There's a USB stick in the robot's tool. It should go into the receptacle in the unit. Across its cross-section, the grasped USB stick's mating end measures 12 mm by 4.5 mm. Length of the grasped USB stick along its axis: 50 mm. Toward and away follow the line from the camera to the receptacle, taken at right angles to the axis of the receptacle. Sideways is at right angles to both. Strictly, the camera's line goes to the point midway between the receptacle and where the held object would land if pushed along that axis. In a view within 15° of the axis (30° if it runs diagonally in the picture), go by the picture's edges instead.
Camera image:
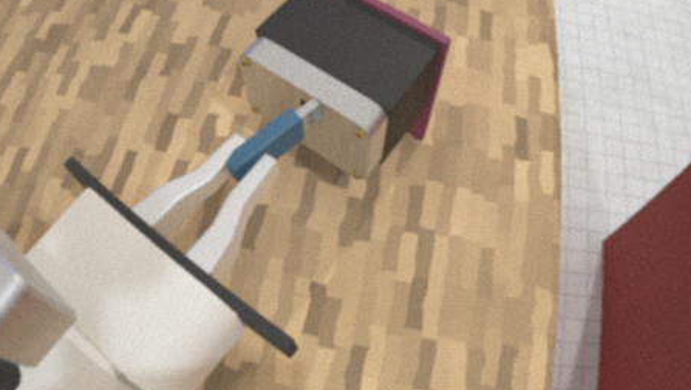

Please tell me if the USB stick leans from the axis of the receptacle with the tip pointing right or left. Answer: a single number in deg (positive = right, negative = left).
11
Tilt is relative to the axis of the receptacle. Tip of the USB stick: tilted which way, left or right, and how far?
11° to the right
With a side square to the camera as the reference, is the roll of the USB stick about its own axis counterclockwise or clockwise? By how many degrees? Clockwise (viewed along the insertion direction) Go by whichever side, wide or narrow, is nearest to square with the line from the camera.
Hard to tell from this view: probably between 16 deg counterclockwise and 44 deg counterclockwise. I'd look again from closer, or from another side.
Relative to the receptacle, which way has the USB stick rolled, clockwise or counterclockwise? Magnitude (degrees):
Unclear from this view: somewhere between 6 deg clockwise and 23 deg counterclockwise. A closer look or another angle would help.
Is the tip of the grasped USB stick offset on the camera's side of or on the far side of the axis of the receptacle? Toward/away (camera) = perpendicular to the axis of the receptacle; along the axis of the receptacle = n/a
Camera's side
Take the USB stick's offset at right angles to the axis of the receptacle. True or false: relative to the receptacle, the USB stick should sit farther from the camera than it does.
True
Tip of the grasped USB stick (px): x=317, y=108
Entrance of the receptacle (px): x=305, y=107
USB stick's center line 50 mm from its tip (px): x=232, y=172
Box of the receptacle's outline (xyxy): [300, 98, 309, 117]
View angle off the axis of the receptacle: 66 deg
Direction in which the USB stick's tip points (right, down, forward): [0.74, -0.57, 0.36]
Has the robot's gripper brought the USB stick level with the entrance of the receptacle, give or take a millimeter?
Yes
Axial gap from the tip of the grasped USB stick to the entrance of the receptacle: 0.6 mm
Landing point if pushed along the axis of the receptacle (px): x=318, y=107
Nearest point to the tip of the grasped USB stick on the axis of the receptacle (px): x=304, y=108
